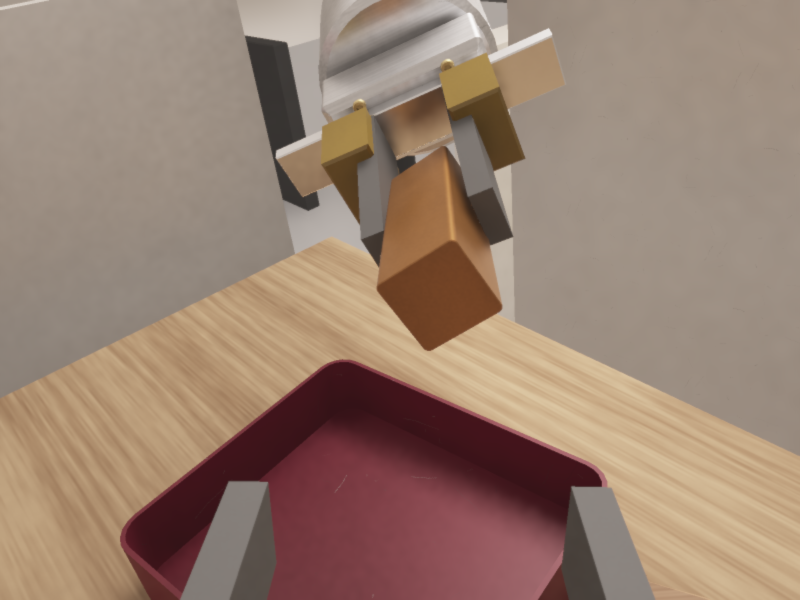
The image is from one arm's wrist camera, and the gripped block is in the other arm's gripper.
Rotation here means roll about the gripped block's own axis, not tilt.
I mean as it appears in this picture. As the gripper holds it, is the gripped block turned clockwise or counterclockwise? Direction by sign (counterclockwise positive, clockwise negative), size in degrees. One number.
11
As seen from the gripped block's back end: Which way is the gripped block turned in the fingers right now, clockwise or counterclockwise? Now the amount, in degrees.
Clockwise, 11 degrees
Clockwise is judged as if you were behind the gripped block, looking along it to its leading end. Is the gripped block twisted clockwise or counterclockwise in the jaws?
Clockwise
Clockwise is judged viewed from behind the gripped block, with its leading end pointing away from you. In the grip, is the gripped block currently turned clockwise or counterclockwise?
Clockwise
